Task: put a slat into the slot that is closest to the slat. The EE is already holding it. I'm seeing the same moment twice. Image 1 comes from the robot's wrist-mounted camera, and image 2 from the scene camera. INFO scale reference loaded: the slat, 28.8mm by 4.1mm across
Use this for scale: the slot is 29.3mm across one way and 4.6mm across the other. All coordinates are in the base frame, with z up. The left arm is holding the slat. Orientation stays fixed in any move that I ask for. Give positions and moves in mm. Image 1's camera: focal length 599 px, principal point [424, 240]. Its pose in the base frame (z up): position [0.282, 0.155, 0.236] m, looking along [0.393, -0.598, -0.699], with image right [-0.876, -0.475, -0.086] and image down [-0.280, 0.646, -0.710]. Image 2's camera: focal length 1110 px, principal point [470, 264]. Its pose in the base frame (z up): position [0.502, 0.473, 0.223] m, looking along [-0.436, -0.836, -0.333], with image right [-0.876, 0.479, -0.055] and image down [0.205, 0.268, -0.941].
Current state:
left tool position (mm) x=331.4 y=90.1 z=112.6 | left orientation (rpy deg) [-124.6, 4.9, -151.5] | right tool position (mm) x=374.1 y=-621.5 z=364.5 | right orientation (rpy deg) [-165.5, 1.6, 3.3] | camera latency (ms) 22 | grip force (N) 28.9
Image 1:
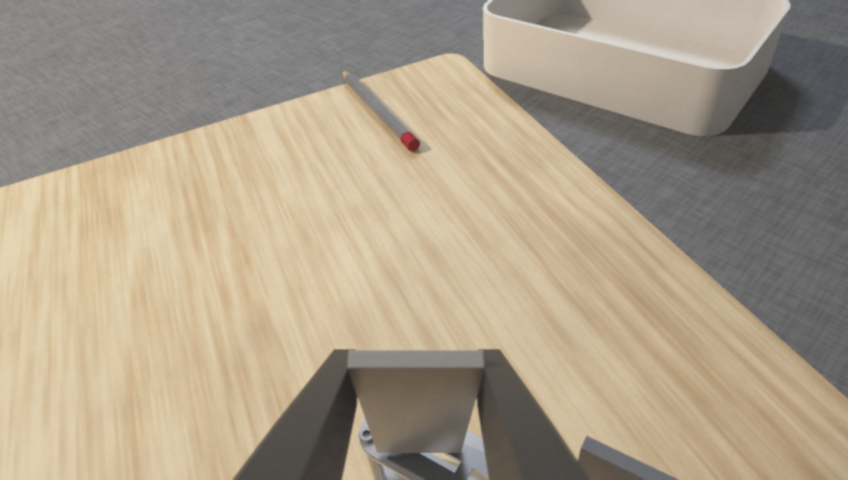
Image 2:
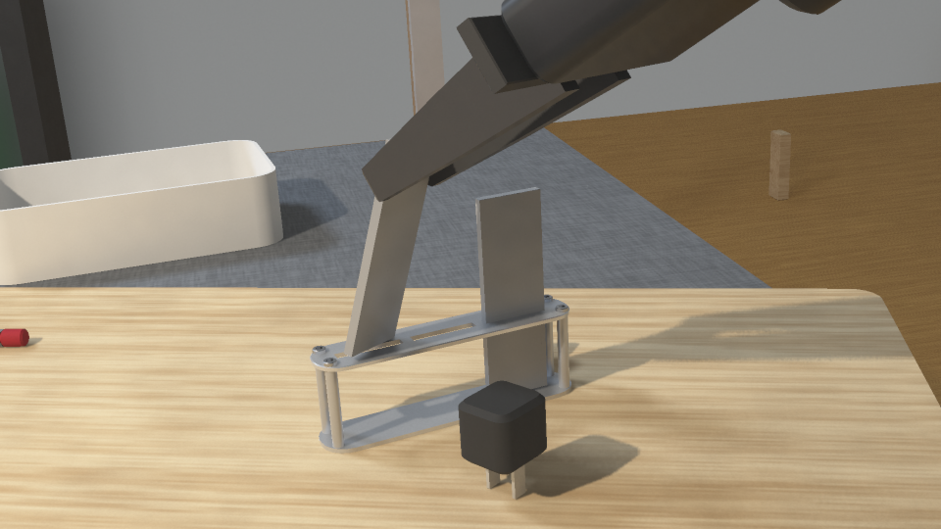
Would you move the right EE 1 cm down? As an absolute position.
x=374.1 y=-621.5 z=354.5
